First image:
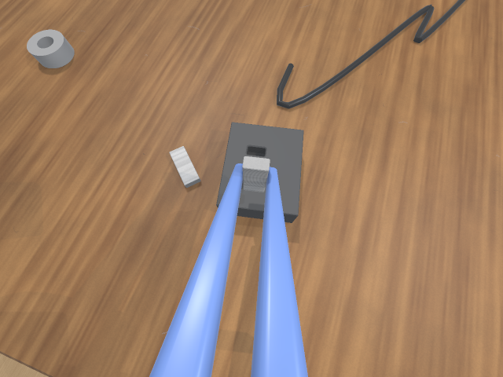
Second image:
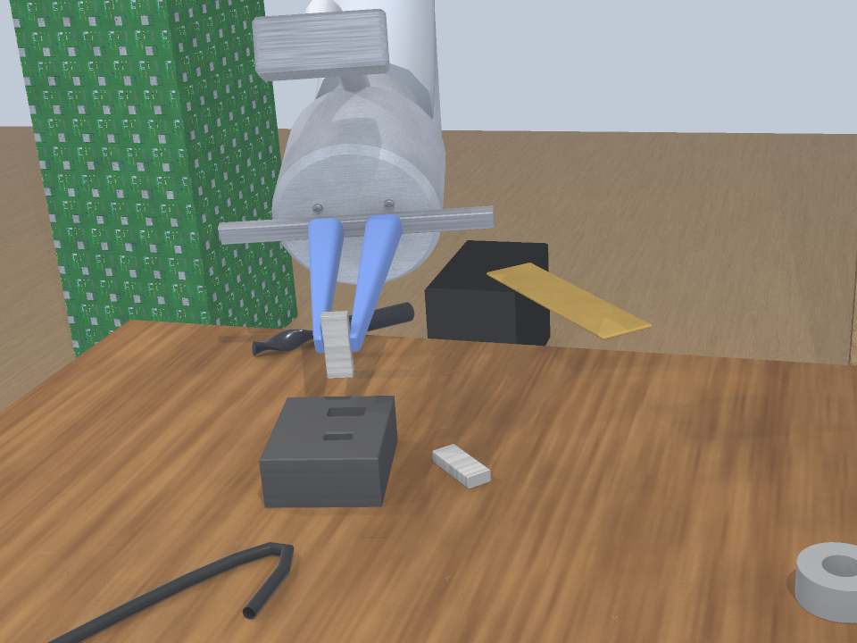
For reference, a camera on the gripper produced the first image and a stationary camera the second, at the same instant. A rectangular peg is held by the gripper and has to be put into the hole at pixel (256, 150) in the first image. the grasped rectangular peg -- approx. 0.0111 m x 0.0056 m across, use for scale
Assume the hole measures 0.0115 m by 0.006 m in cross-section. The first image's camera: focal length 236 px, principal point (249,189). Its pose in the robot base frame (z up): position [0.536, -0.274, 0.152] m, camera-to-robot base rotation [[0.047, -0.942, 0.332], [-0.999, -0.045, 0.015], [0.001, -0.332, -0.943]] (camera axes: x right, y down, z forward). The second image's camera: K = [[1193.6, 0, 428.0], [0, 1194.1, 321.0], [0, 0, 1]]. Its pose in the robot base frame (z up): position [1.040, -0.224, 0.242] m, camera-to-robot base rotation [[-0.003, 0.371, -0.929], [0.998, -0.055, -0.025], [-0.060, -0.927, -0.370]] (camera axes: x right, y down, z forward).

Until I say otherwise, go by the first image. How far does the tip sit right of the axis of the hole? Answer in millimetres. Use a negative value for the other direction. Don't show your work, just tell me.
-0.1
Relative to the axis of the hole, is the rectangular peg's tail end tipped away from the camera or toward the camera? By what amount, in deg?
0°
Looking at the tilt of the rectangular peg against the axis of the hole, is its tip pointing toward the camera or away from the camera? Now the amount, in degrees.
0°
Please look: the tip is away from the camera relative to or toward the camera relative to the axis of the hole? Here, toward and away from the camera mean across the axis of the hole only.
toward
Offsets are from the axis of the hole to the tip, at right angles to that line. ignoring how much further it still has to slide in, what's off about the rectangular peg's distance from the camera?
it's too close
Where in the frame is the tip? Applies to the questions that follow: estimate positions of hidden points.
(254,186)
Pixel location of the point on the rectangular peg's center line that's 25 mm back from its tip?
(256,166)
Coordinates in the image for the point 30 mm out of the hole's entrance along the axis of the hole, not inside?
(257,121)
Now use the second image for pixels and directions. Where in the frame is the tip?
(341,375)
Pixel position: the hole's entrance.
(338,435)
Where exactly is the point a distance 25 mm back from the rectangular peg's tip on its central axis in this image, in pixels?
(335,320)
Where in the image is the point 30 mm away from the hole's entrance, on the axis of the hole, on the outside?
(331,368)
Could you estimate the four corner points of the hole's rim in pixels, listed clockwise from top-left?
(325,432), (353,432), (351,439), (323,439)
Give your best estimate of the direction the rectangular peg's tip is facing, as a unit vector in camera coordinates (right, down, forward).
[0.07, 0.93, 0.37]
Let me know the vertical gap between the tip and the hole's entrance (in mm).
13.9 mm
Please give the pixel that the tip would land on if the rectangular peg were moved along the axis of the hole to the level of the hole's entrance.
(343,404)
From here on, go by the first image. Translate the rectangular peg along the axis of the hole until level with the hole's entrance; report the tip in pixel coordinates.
(253,194)
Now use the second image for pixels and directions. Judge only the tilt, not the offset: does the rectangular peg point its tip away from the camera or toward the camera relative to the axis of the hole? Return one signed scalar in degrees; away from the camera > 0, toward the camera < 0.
0
